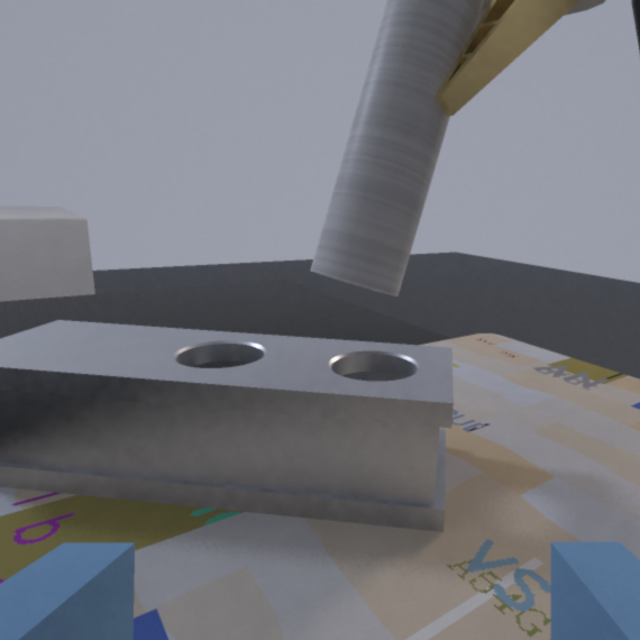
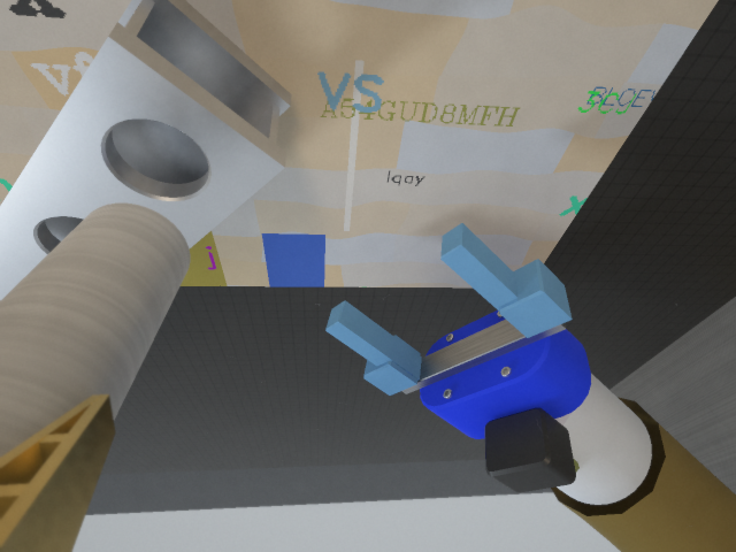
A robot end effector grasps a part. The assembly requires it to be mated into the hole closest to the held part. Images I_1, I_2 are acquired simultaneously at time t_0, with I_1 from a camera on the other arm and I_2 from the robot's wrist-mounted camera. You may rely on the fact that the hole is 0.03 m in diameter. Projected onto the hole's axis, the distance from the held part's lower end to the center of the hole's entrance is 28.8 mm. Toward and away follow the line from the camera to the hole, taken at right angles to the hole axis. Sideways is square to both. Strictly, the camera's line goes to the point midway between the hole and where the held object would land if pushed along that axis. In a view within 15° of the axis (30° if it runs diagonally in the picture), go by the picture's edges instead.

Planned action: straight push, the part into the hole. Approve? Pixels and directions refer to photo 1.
No. Tilt the part's back end 14 deg left and 12 deg toward the camera, pivoting on its tip. Move the part 7.5 mm right and 3.0 mm away from the camera. Then slide it straight in.
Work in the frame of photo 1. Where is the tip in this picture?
[354, 284]
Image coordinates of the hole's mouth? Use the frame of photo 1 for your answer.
[374, 364]
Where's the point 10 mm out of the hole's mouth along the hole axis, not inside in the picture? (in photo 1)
[375, 337]
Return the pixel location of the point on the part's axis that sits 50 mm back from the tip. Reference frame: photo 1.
[397, 135]
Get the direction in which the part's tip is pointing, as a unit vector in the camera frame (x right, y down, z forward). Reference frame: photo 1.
[-0.28, 0.96, 0.04]
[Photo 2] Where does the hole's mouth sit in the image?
[158, 163]
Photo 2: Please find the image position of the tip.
[136, 250]
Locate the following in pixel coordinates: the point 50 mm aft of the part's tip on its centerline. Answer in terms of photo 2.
[40, 384]
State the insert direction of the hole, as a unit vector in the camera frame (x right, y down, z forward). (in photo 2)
[-0.06, -0.80, 0.60]
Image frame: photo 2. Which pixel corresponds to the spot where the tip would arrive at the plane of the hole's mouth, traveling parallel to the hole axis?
[159, 183]
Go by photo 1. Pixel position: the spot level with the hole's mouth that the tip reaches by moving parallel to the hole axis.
[352, 367]
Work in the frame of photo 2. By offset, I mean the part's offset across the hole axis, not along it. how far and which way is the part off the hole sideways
2.1 mm right
